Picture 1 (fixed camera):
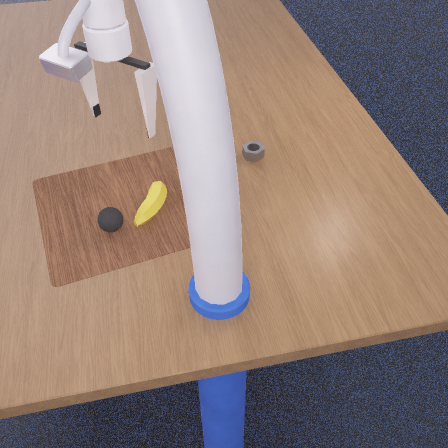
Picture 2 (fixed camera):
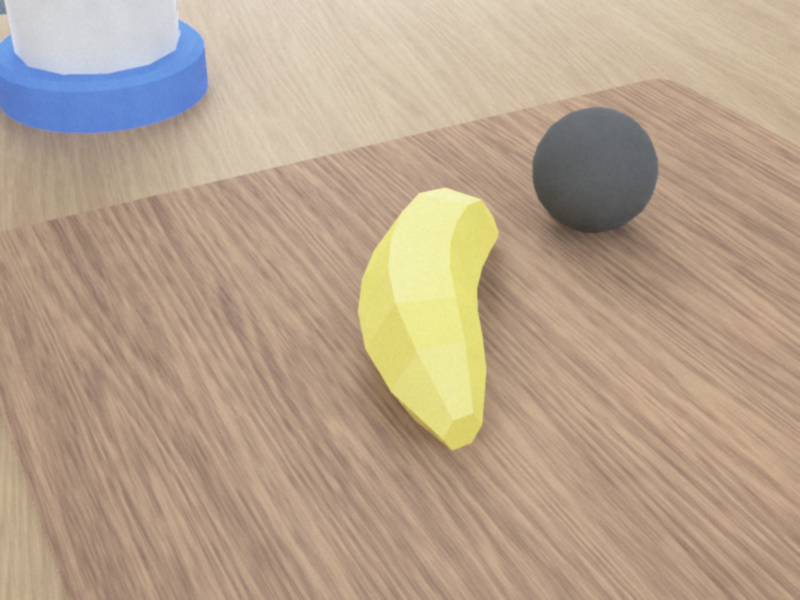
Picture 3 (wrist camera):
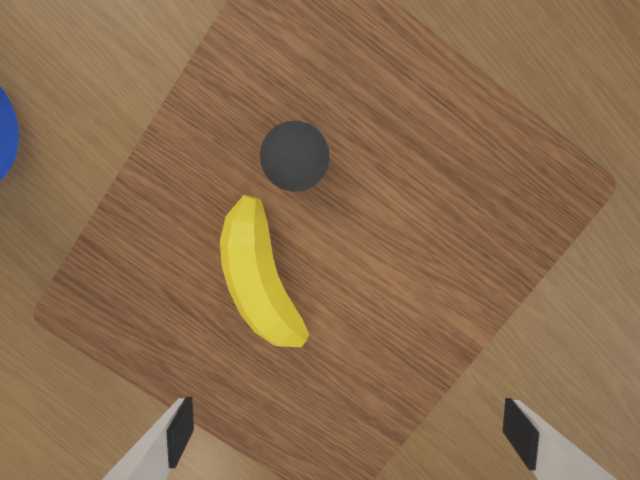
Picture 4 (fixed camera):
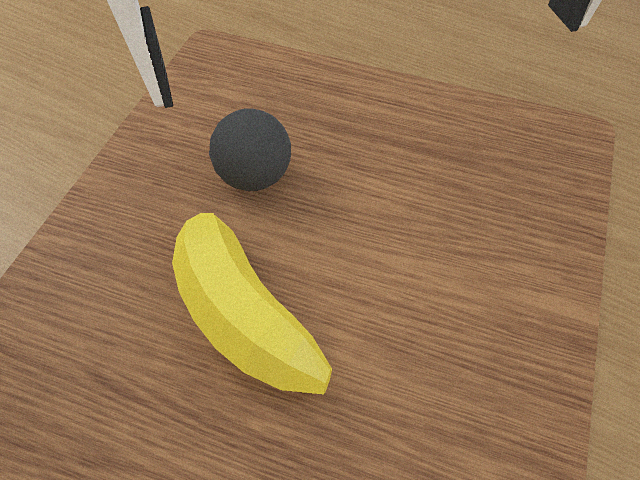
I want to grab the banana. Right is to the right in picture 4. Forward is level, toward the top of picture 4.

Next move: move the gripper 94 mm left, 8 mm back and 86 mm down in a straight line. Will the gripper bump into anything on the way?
No
